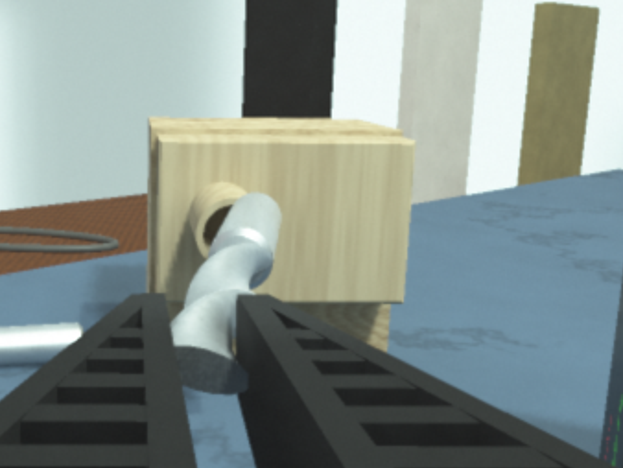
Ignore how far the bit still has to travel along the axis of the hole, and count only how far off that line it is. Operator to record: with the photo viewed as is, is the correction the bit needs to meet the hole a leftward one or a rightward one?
Leftward

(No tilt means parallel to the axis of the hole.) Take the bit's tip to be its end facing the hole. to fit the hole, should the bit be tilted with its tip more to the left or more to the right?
left

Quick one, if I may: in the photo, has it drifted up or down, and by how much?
Up, 6 mm

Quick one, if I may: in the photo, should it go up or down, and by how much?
Down, 6 mm

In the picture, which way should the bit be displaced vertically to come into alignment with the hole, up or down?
Down
